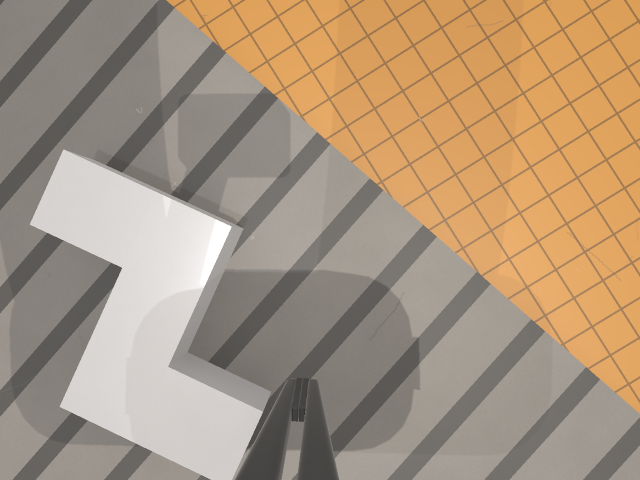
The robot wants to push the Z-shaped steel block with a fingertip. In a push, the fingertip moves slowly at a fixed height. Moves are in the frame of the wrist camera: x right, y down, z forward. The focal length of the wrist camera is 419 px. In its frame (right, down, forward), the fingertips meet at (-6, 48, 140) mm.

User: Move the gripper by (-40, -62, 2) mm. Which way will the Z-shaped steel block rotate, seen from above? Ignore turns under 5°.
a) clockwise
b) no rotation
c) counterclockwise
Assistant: c

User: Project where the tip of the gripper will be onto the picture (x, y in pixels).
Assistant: (184, 200)

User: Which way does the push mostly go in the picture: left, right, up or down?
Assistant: up

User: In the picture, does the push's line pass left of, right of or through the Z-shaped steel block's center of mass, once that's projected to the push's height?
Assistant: Right of it

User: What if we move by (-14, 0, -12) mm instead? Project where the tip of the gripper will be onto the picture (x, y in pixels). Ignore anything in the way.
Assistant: (255, 398)
